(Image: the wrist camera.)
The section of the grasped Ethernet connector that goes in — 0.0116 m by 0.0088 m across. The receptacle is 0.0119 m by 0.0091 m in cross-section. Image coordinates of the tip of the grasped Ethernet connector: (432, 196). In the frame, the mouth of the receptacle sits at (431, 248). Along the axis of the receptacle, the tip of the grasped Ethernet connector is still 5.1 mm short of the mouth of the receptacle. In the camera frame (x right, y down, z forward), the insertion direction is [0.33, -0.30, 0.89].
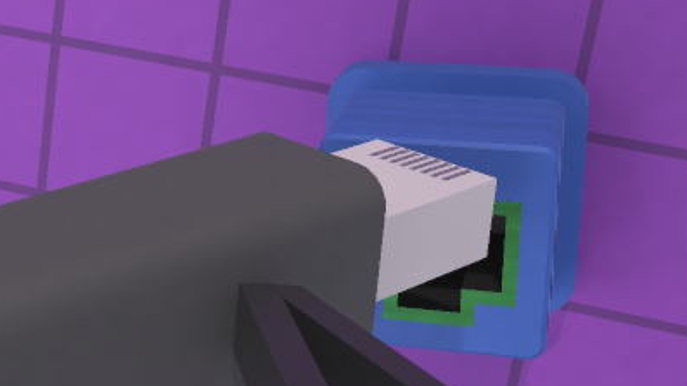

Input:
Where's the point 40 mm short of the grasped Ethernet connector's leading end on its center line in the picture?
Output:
(57, 328)
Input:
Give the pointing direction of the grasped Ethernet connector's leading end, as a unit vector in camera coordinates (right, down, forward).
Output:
[0.76, -0.21, 0.61]
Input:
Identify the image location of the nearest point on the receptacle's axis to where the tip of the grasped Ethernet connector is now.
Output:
(424, 269)
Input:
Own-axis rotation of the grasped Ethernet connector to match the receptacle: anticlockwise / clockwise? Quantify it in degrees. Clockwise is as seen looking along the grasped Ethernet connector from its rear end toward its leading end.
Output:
Anticlockwise, 4.3 degrees
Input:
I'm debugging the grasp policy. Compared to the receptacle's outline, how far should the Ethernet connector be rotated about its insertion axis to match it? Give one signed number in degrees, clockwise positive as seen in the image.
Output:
-4.3°
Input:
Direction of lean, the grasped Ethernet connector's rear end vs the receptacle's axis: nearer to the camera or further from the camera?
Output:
Further
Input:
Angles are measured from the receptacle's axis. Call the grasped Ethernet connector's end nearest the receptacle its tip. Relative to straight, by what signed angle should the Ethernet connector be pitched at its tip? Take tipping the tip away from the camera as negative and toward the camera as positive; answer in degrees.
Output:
-7.9°
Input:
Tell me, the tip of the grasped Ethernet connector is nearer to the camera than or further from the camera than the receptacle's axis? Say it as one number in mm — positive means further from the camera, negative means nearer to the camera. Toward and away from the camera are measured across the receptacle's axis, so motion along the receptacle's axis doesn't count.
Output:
-6.2
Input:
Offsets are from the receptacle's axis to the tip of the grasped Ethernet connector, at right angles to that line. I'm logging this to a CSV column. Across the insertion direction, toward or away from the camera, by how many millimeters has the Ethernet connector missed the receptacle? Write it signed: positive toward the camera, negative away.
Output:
6.2
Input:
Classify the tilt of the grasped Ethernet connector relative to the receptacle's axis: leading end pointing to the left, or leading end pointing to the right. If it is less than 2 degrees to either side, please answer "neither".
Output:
Right
